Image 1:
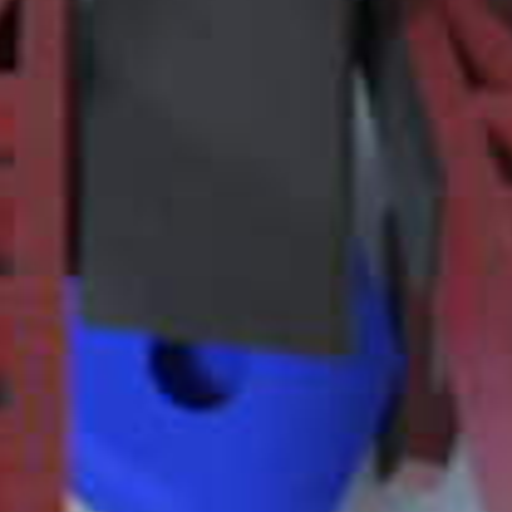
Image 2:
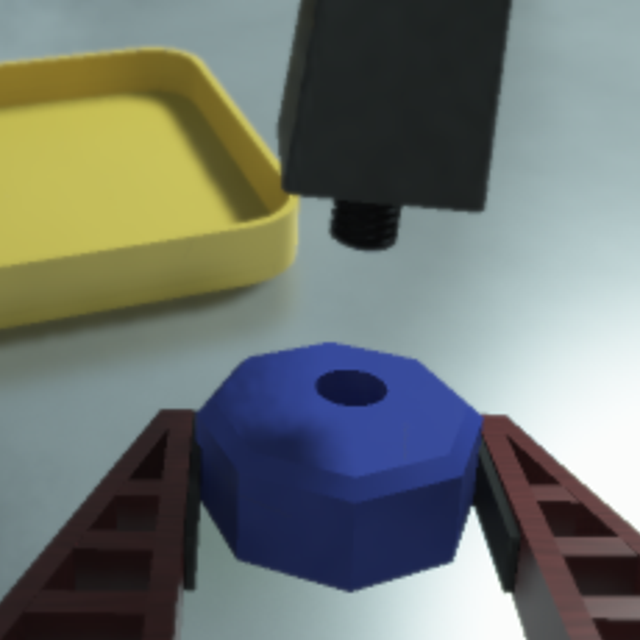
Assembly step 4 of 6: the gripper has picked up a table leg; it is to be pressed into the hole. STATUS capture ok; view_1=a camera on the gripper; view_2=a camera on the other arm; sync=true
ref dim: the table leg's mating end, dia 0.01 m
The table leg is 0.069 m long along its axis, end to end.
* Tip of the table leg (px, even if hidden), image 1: (216,260)
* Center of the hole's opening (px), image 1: (196,359)
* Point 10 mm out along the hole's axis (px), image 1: (203,327)
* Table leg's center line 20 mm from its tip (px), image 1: (219,160)
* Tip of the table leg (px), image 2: (362,236)
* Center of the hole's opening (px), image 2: (351,387)
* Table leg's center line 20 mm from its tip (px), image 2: (383,103)
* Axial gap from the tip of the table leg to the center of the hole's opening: 25 mm
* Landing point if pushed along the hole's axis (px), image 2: (352,392)
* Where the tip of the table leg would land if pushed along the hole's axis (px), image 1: (196,345)
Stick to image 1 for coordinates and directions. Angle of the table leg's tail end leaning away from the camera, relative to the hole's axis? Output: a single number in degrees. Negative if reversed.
4
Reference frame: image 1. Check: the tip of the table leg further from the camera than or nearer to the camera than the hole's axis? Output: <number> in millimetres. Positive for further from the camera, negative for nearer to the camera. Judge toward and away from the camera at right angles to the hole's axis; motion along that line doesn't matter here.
1
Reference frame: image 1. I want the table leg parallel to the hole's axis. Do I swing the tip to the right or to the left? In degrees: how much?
5° left
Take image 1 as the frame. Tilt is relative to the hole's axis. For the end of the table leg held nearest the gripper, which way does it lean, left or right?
left
